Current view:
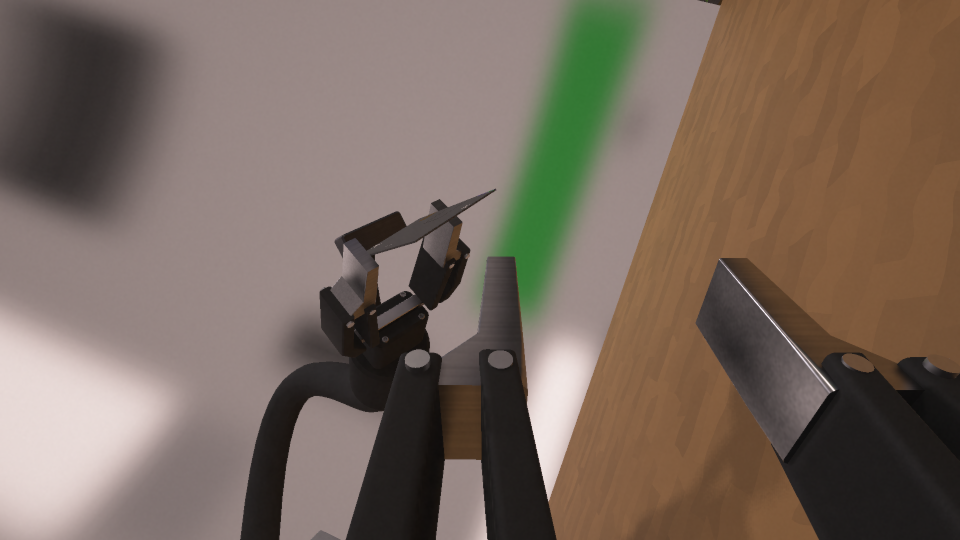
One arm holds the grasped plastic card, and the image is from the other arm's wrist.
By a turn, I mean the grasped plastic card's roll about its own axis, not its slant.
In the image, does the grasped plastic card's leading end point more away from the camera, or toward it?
toward
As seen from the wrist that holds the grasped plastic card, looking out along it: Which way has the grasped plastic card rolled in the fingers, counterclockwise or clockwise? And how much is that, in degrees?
5 degrees clockwise
